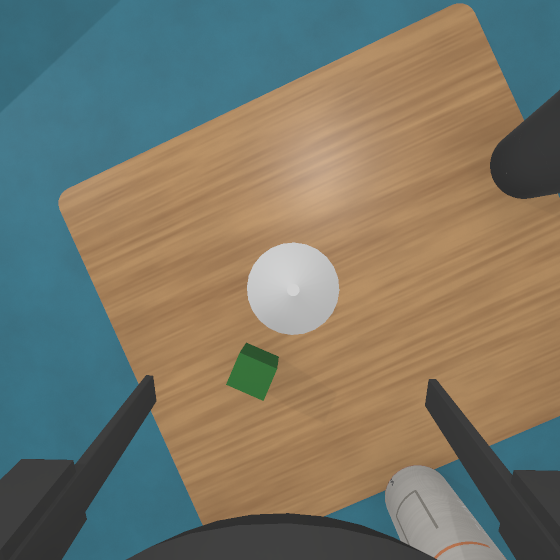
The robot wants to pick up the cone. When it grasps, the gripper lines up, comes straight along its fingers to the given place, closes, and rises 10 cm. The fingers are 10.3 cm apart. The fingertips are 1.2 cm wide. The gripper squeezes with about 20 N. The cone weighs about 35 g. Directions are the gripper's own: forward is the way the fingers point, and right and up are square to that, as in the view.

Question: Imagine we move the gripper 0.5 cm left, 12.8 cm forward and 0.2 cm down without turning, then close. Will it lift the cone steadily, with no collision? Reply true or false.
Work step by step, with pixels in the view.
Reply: Open fingertips: [217, 291] and [348, 292]
Their height above the table: 1.4 cm
Way in: clear.
The fingers overlap it by 0.9 cm from their tips.
They meet a corner or a slope.
That's too steep for friction to hold.
Answer: false
